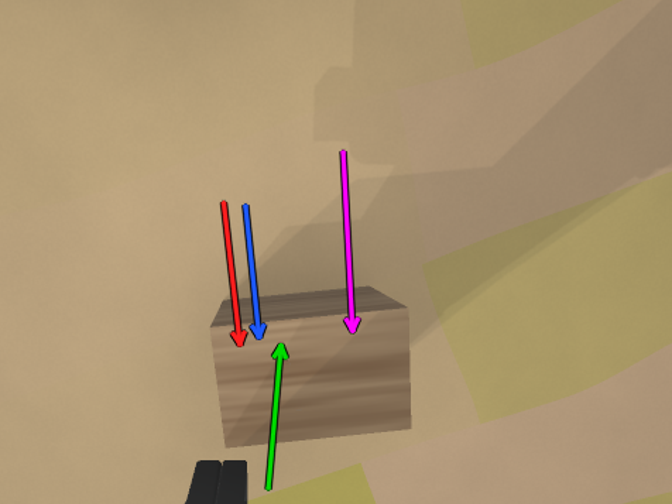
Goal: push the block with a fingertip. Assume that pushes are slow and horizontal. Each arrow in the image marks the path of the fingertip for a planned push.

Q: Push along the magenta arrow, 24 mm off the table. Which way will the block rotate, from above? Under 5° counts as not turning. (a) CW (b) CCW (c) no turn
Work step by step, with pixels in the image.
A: The push goes from (343, 152) to (352, 330).
In the image, it goes mostly down.
The center of mass is at (306, 357). Projected to the push's height, it's at (310, 370).
The push's line passes right of the center of mass.
Pushing down, right of the center of mass, turns it clockwise.
Answer: a
